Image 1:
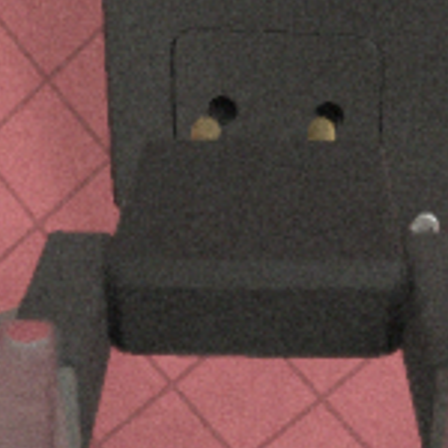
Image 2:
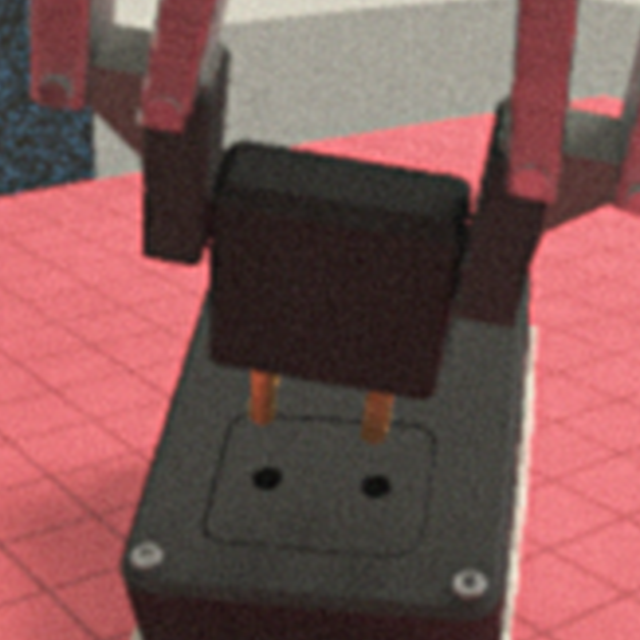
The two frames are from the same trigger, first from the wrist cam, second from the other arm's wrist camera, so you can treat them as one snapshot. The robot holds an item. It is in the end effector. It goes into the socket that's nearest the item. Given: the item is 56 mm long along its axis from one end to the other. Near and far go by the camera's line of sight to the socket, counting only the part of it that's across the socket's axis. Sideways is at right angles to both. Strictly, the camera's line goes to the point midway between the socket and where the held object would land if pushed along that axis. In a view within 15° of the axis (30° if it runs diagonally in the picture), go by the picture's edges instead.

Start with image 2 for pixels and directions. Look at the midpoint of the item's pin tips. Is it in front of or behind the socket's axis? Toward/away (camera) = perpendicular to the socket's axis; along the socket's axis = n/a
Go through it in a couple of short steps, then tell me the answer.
Image 2: tip at x=317, y=426, socket at x=321, y=482
Image 1: tip at x=263, y=128, socket at x=275, y=113
Let g be the gap along the axis, d the offset away from image 2's camera, and s the offset to the right in image 2
s ≈ 0.5 mm
In image 2 it looks 9.4 mm out along the axis: 0.65 g + 0.76 d = 9.4
In image 1 it looks 3.1 mm out along the axis: 0.39 g - 0.74 d - 0.55 s = 3.1
Solving: g = 12.2 mm, d = 1.9 mm
Answer: Behind
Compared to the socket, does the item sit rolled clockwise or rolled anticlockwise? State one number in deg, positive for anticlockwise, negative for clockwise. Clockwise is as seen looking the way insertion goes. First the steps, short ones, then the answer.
Across its tip, its midline runs from x=250, y=414 to x=385, y=438
Matched to the socket, that would run from x=250, y=415 to x=385, y=438
So it's rolled about 0°
Answer: 0
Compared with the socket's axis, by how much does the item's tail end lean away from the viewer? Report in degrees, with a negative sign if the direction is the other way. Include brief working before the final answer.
If it were straight, the item would be seen about 43° from end-on
It's seen about 39° from end-on
Its tail end leans 43 - 39 = 4° toward the viewer, so its tip points away from the viewer
Answer: -4
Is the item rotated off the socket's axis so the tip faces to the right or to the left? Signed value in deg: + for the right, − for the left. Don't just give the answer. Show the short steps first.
Tip at x=317, y=426
50 mm back along its center line: x=341, y=208
If it were straight, that would be at x=291, y=192
The difference has a component of 47.7 px to the right
At about 6.95 px/mm, that's 47.7 / 6.95 = 6.9 mm
Its tail end leans asin(6.9 / 50) = 8° that way, so its tip points to the left
Answer: -8
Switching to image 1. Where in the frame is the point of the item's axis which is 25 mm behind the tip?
x=260, y=200
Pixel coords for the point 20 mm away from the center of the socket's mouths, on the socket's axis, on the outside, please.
x=255, y=157
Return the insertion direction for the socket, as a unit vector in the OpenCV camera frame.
[0.20, -0.26, 0.95]
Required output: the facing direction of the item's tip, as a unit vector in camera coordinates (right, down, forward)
[0.04, -0.30, 0.95]
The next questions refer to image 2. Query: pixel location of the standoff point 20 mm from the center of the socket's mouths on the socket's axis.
x=312, y=403
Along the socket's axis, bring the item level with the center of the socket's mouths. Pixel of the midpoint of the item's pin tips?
x=323, y=473
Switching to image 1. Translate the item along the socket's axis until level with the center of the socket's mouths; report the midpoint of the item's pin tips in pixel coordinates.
x=275, y=103
